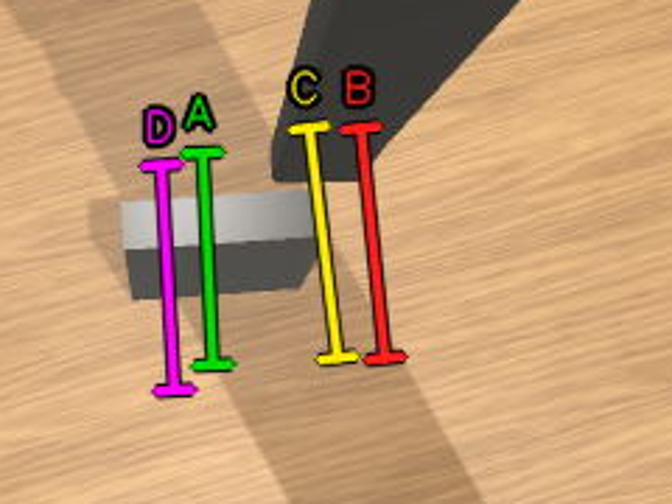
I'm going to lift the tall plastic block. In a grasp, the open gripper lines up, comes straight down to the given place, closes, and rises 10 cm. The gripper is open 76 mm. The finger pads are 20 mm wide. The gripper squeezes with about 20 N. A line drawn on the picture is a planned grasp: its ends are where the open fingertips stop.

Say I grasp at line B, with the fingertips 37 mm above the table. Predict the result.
The fingers miss it, and close on air.
